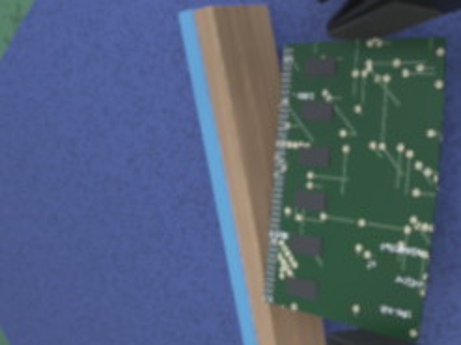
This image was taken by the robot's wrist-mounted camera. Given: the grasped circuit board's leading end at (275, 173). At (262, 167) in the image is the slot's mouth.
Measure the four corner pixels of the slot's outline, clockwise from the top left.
(237, 48), (241, 47), (284, 279), (280, 282)
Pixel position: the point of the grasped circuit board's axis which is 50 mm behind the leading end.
(413, 188)
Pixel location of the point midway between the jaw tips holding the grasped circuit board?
(351, 184)
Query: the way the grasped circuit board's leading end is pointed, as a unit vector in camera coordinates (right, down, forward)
[-0.71, -0.10, 0.69]
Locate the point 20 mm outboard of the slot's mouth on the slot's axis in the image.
(311, 164)
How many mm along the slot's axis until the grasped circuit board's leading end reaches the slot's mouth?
9.1 mm
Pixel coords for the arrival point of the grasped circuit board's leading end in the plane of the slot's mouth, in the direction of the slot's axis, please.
(253, 174)
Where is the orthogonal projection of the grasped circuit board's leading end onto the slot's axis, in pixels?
(283, 166)
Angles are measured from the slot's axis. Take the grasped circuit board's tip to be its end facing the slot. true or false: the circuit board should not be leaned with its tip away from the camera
true
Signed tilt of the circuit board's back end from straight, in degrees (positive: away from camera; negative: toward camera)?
-2.1°
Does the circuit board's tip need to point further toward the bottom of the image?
Yes
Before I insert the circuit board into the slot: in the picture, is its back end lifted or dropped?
Dropped
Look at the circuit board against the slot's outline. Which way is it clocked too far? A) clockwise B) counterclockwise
A
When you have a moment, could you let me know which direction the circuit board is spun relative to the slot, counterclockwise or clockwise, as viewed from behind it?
Clockwise
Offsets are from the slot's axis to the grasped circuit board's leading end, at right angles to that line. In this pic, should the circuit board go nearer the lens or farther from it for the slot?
Farther
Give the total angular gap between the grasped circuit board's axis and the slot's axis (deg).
7.8 degrees
